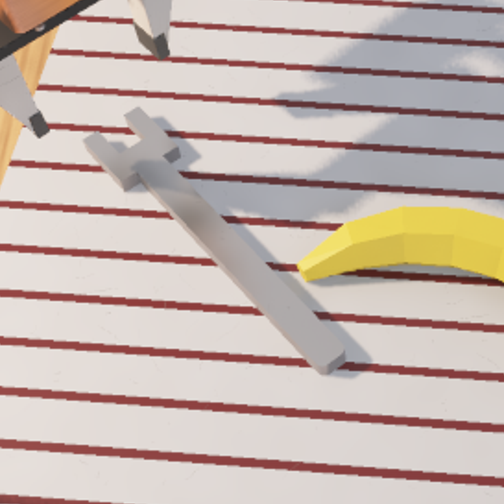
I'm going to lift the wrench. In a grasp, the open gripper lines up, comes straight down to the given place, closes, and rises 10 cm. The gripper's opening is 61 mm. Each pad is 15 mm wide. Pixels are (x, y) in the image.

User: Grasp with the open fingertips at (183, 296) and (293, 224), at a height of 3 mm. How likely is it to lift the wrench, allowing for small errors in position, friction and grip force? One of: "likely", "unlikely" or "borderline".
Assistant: likely
